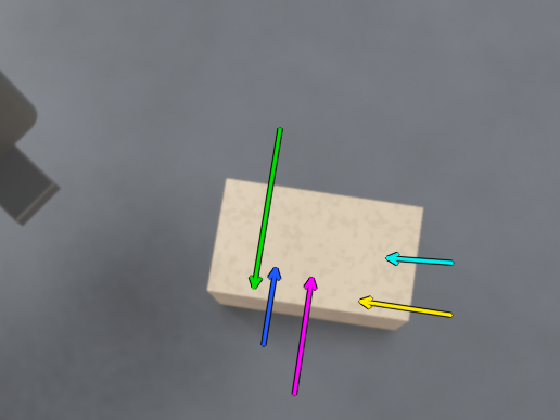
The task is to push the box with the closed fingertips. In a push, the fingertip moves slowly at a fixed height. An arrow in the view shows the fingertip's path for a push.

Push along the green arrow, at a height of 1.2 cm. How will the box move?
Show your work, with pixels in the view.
The push goes from (280, 129) to (254, 286).
In the view, it goes mostly down.
The center of mass is at (315, 258). Projected to the push's height, it's at (315, 263).
The push's line passes left of the center of mass.
Pushing down, left of the center of mass, turns it counterclockwise.
Answer: It slides, and turns counterclockwise by about 50° (seen from above).
